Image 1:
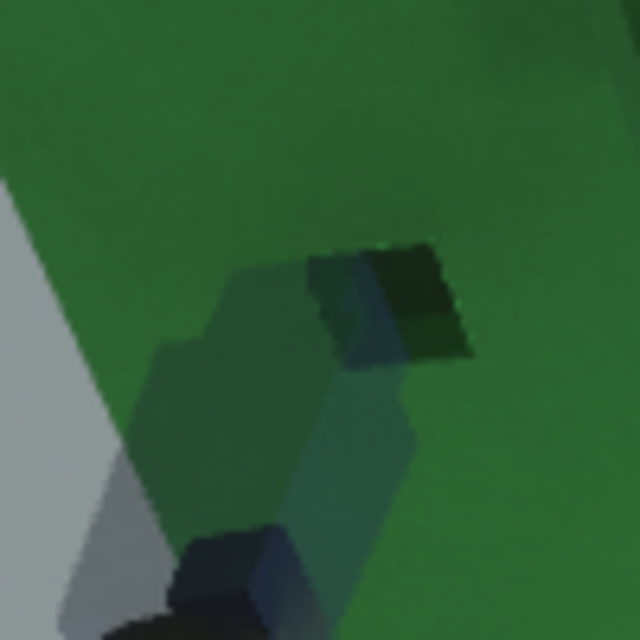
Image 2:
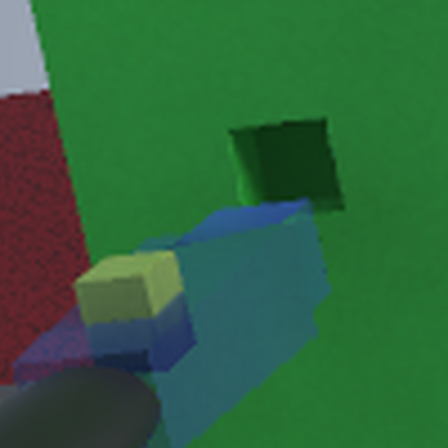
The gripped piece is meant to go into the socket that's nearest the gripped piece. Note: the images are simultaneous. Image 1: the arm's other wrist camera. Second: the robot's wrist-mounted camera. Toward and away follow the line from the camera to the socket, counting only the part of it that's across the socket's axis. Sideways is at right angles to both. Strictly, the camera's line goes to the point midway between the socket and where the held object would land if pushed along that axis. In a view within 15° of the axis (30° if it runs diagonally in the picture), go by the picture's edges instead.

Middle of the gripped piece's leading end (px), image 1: [323, 312]
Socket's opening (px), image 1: [387, 307]
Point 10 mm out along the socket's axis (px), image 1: [340, 402]
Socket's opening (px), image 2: [285, 172]
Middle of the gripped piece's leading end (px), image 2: [275, 249]
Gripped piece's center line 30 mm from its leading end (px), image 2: [109, 395]
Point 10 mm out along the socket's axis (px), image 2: [247, 209]
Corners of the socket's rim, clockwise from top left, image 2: [228, 130], [324, 119], [343, 213], [248, 223]
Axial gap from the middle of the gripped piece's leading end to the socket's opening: 6.9 mm
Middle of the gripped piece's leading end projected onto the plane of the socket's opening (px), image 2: [301, 221]
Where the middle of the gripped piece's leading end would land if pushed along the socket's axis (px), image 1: [357, 248]

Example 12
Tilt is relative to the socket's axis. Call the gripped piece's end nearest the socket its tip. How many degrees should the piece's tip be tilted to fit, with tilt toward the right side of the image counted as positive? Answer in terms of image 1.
3°

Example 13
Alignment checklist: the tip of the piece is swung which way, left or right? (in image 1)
left

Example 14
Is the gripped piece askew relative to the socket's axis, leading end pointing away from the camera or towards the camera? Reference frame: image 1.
Away

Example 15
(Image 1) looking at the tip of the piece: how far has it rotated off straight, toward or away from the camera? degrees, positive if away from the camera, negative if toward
+3°

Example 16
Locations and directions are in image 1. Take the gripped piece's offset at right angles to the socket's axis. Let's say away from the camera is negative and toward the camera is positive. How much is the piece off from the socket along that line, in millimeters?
+3.0 mm

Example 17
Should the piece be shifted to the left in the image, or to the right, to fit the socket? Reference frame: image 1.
It should be shifted to the right.

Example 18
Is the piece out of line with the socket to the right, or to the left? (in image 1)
left
